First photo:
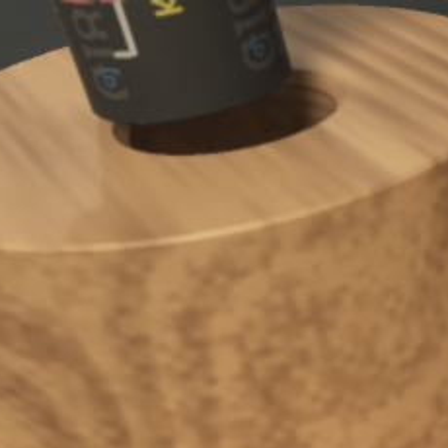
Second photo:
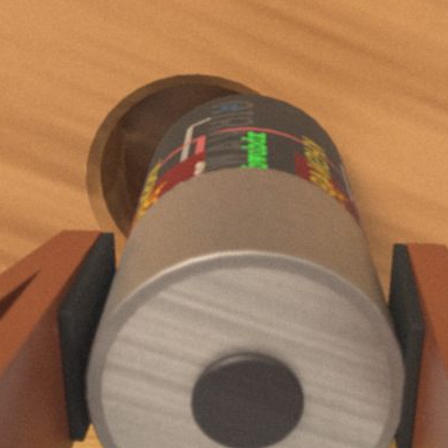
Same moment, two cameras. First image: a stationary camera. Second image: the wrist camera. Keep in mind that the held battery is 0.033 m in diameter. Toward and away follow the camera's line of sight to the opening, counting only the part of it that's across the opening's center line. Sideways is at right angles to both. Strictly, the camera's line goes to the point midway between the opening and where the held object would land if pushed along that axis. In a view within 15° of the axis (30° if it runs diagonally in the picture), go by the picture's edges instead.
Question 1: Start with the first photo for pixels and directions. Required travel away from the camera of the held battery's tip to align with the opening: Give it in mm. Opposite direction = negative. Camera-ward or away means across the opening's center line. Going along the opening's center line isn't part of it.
-7
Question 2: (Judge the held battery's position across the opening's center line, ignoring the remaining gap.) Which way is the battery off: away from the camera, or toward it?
away
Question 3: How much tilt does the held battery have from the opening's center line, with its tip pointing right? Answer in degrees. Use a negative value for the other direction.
2
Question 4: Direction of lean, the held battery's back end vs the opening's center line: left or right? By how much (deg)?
Left, 2°
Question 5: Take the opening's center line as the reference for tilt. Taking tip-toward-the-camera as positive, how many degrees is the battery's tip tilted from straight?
2 degrees
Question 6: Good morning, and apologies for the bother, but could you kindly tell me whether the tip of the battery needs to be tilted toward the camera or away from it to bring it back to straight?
Away
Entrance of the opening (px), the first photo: (231, 108)
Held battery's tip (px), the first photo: (193, 88)
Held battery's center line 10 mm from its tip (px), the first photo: (175, 28)
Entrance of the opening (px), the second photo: (199, 186)
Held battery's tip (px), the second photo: (247, 191)
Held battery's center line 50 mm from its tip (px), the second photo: (247, 344)
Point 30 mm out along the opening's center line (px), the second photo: (179, 262)
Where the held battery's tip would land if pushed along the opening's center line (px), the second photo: (248, 187)
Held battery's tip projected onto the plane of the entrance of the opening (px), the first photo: (197, 101)
